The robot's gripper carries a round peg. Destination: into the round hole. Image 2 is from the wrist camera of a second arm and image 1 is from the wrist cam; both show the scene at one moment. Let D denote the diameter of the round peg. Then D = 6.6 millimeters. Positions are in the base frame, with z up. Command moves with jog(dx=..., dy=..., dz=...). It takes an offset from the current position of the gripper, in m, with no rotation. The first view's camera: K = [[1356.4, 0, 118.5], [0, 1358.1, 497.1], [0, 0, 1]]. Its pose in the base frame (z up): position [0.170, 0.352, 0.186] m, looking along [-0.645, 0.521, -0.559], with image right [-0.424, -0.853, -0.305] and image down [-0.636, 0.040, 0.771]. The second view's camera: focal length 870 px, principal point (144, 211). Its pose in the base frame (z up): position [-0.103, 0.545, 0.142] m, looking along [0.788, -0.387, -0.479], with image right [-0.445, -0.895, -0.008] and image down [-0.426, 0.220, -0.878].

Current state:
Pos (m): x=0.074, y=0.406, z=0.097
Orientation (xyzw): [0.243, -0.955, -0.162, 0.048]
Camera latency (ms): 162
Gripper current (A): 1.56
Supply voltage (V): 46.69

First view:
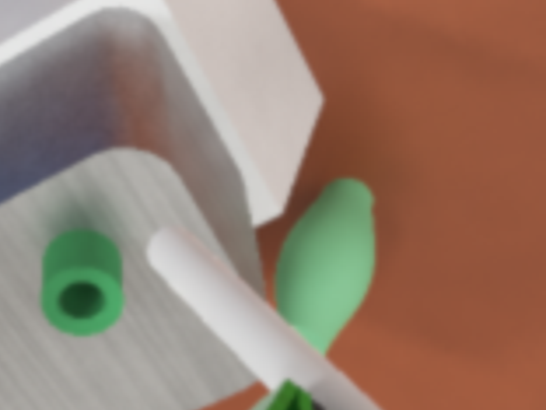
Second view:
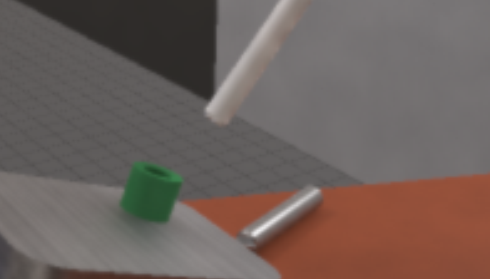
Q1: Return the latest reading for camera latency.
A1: 162 ms
